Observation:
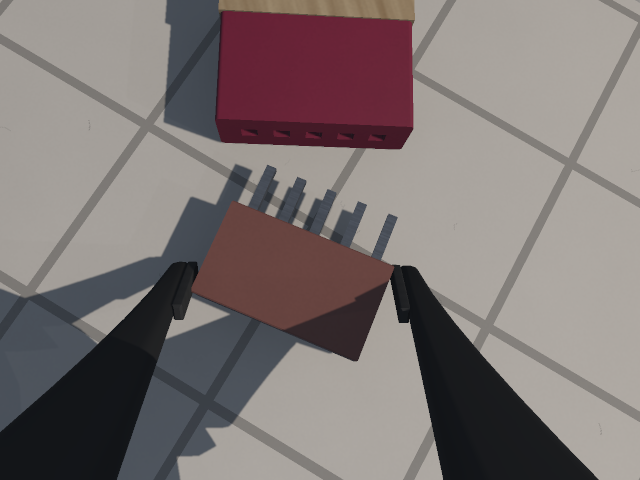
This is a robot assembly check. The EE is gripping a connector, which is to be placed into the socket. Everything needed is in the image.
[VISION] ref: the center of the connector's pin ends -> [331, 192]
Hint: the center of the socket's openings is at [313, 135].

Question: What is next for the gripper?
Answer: Tilt the connector's back end 22° to the right, pivoting on its leading end. Twist it 3° clockwise, as seen from its back end. Shift the connector 4.7 mm to the left. Then slide it straight in.
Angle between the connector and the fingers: 51°
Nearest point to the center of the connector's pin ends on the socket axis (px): [312, 191]
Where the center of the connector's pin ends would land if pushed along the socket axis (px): [332, 135]
